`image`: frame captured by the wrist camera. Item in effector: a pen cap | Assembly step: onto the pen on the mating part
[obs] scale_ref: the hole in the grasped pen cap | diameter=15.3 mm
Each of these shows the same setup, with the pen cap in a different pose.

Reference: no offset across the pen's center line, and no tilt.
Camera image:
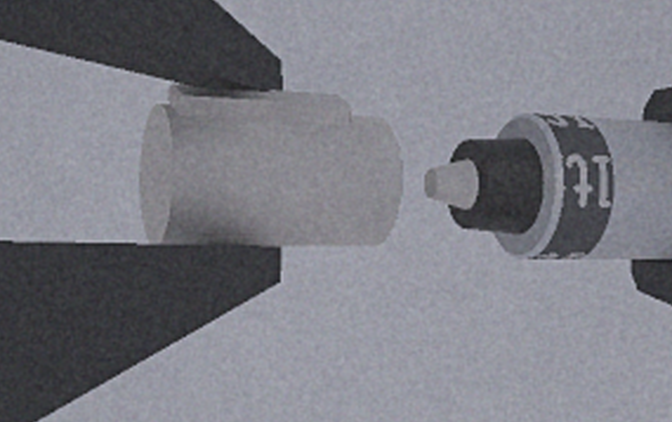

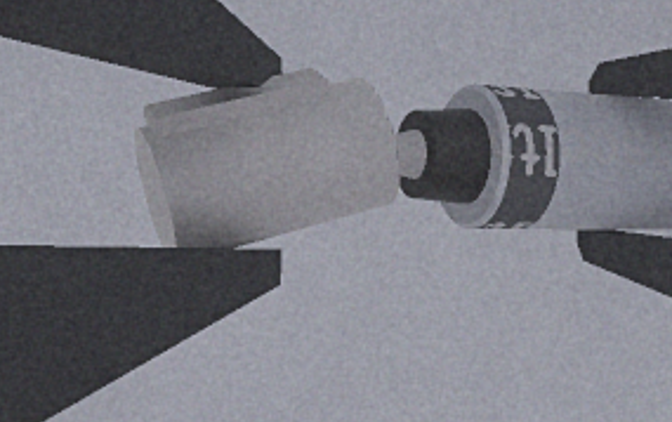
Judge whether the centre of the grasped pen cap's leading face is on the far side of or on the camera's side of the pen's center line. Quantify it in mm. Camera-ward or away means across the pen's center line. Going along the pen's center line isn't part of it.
5 mm to the camera's side
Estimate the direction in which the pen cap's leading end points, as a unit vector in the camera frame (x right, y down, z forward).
[0.89, -0.26, 0.38]

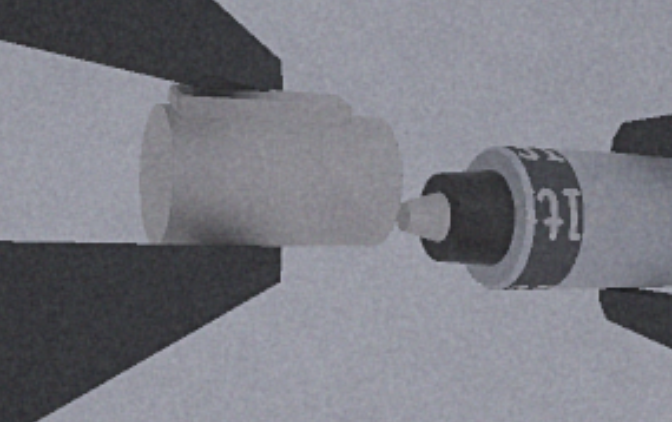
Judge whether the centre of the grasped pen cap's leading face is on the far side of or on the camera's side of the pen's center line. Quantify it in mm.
3 mm to the camera's side
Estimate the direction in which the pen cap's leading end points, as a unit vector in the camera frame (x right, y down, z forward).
[0.88, 0.02, 0.47]

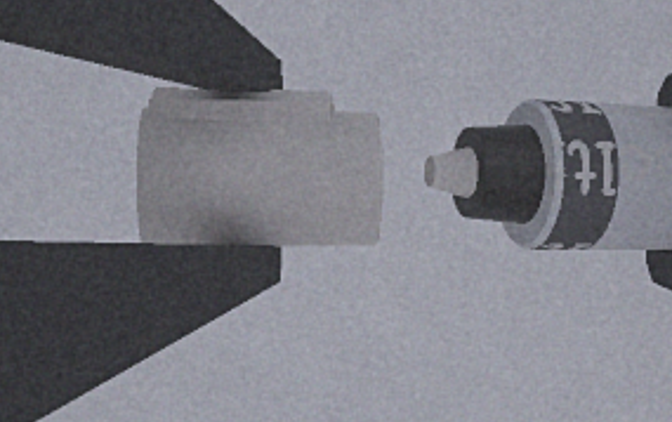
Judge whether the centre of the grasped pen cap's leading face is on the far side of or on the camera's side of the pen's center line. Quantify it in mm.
2 mm to the camera's side
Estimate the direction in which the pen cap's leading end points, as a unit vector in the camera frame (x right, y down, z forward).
[0.99, 0.01, 0.17]

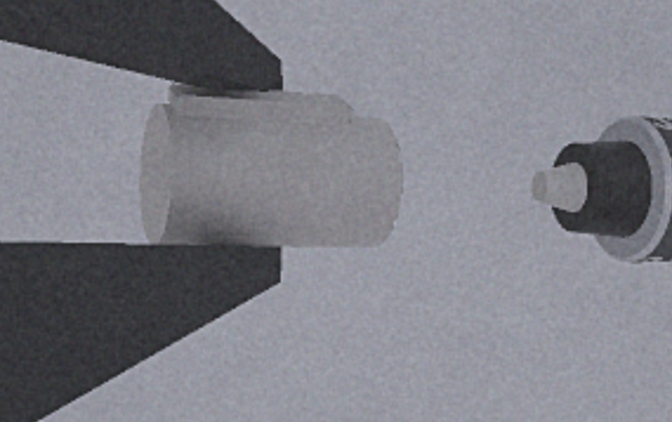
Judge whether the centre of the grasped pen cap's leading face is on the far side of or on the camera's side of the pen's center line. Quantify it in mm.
7 mm to the far side
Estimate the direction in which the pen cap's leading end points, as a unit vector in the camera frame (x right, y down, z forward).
[0.89, 0.03, 0.46]

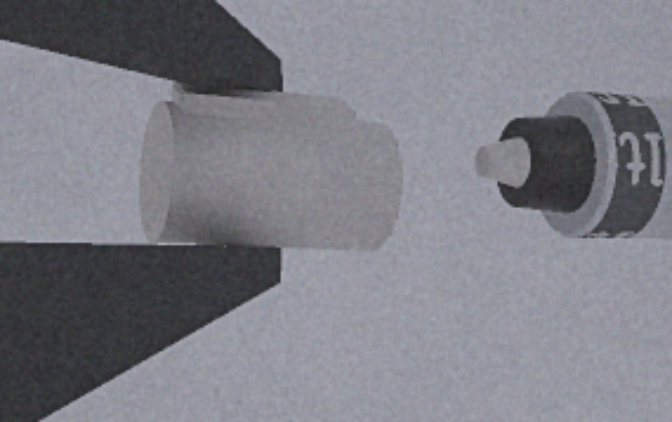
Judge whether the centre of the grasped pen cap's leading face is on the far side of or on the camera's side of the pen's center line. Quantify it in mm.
4 mm to the far side
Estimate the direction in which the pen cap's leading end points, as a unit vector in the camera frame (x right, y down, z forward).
[0.88, 0.06, 0.47]

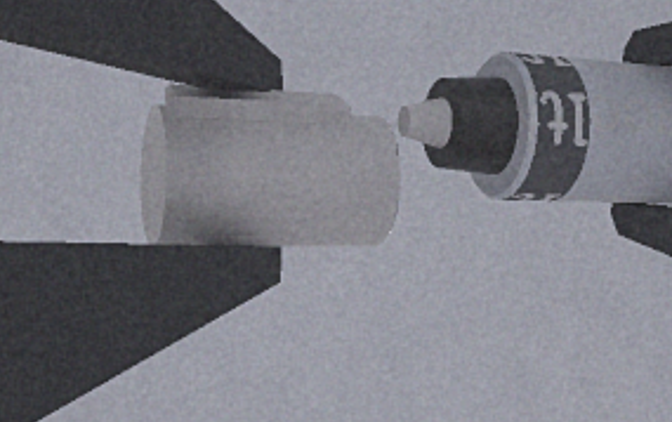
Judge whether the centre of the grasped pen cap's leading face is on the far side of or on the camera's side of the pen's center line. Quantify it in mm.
1 mm to the camera's side
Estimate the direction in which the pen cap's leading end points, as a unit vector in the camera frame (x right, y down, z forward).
[0.90, 0.02, 0.43]
